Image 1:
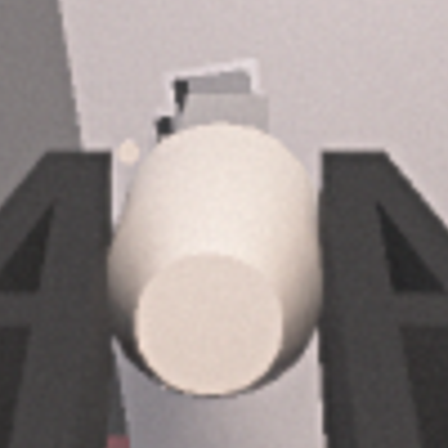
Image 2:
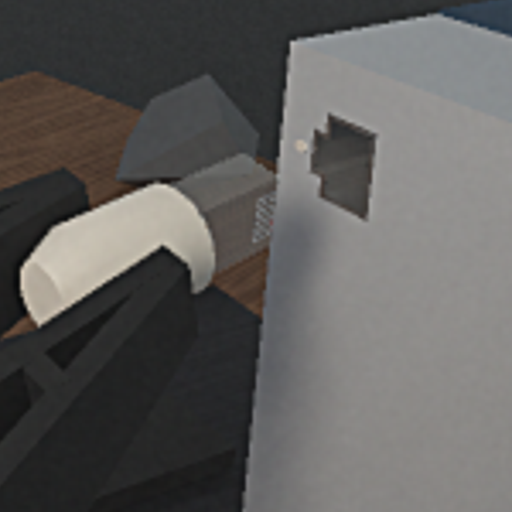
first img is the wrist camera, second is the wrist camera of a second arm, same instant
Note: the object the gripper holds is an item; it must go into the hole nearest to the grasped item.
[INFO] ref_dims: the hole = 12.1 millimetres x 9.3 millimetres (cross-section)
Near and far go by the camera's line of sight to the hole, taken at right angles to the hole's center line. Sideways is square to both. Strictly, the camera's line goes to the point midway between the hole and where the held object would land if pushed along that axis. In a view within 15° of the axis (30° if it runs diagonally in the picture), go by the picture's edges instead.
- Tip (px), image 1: (227, 163)
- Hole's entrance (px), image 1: (220, 138)
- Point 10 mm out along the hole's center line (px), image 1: (213, 152)
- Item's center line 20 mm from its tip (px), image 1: (219, 237)
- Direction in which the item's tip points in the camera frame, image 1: [0.02, -0.20, 0.98]
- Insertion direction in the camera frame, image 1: [0.05, -0.06, 1.00]
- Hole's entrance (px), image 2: (347, 166)
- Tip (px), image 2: (257, 198)
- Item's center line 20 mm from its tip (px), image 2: (150, 248)
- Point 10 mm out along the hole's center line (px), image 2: (301, 178)
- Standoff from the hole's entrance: 21 mm
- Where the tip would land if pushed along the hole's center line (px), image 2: (358, 170)
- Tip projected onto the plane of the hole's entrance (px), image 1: (241, 133)
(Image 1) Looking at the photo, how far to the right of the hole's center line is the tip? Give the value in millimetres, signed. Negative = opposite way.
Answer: 2
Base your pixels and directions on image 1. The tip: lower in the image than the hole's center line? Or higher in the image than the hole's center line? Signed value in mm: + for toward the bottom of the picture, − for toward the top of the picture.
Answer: 0
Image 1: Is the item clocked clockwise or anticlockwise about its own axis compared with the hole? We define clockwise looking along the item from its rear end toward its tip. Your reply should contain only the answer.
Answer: Clockwise
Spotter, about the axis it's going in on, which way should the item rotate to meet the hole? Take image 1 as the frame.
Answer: Counterclockwise
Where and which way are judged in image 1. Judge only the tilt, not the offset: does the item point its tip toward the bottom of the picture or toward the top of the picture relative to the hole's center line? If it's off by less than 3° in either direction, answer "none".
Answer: Up
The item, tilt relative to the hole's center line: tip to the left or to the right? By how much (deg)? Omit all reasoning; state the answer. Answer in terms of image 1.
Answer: 2° left
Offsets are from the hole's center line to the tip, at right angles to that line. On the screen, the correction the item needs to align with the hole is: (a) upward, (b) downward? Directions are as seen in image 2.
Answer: (a) upward
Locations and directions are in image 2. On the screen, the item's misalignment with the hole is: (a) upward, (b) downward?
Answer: (b) downward
